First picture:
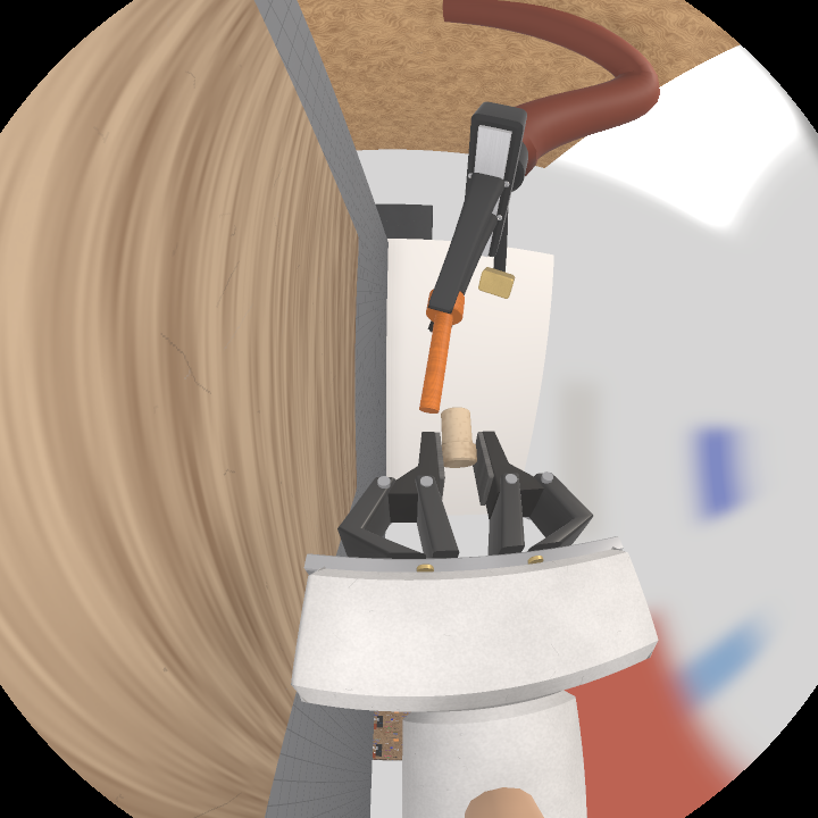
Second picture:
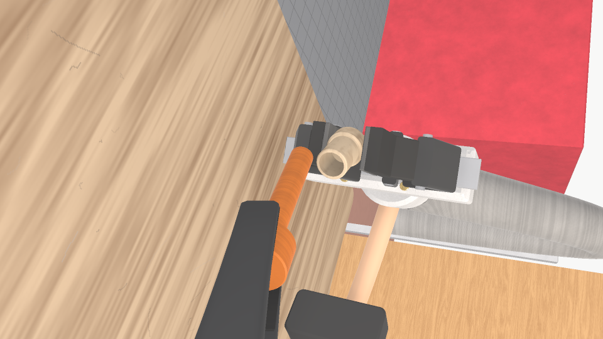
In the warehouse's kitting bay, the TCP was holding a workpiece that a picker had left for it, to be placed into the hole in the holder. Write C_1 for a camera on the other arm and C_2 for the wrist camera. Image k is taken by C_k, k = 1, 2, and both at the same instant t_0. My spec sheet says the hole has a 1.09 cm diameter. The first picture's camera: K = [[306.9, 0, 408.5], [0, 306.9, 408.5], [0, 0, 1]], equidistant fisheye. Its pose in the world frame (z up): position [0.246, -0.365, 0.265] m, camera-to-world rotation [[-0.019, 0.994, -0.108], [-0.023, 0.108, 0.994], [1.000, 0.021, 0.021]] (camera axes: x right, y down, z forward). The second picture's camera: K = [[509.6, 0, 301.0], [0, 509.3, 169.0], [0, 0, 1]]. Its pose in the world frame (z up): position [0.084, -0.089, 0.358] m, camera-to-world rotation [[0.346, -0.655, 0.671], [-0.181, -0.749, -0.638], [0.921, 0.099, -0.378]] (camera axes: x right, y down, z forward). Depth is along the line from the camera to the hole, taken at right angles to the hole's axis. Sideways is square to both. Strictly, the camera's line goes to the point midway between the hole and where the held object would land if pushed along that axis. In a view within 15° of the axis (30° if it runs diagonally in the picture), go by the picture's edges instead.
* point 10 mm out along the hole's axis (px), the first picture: (454, 393)
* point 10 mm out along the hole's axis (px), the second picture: (322, 174)
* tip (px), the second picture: (301, 156)
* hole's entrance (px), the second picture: (331, 164)
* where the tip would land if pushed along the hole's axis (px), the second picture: (304, 154)
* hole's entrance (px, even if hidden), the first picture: (455, 412)
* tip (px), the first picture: (429, 410)
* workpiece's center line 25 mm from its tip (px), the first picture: (436, 363)
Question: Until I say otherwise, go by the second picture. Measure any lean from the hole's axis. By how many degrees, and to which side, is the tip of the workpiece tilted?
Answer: 13° to the left
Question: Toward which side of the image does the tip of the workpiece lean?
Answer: Left
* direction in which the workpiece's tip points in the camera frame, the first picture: [-0.18, 0.95, -0.26]
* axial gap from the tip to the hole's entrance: 2.4 mm
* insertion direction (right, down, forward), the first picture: [0.00, 0.92, -0.40]
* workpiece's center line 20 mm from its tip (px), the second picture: (290, 183)
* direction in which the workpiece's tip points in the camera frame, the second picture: [0.22, -0.54, 0.81]
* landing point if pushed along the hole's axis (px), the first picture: (429, 415)
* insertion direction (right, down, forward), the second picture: [0.39, -0.40, 0.83]
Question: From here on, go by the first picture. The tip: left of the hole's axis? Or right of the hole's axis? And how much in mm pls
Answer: 12.4 mm left
